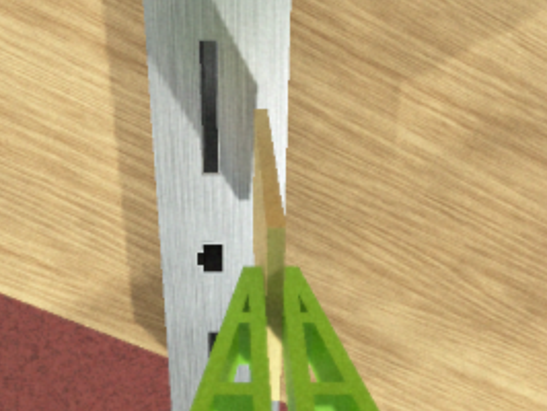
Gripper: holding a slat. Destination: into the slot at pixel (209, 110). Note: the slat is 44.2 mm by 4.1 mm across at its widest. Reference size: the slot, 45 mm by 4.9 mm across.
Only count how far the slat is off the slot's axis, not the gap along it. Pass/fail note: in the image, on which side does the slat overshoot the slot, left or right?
Right

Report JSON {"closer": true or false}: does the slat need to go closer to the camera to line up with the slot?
{"closer": true}

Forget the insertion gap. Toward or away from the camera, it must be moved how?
Toward the camera

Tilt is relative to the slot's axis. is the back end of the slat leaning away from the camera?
no

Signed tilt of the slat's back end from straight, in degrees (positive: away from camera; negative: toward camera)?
-6.7°
